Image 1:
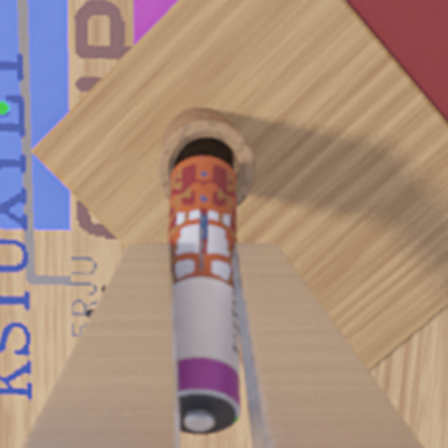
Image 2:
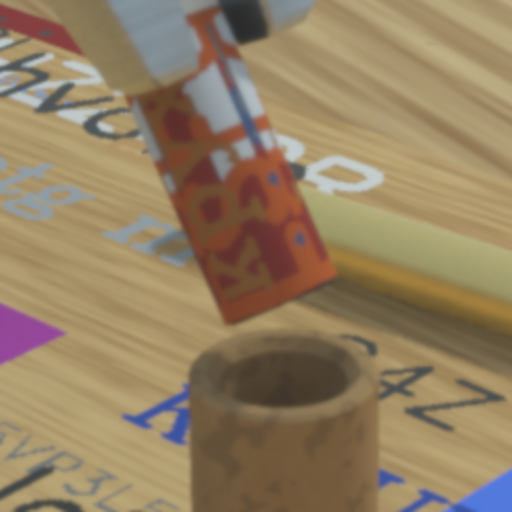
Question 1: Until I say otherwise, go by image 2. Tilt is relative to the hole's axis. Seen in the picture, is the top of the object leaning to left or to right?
left
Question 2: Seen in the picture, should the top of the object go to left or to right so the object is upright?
right
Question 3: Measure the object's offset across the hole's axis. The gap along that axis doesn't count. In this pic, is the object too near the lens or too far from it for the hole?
Too far
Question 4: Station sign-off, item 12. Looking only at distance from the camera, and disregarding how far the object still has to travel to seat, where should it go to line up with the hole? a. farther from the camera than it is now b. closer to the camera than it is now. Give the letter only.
b
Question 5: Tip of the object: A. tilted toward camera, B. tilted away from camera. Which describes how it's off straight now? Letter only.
A
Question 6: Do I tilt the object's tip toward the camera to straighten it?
No.
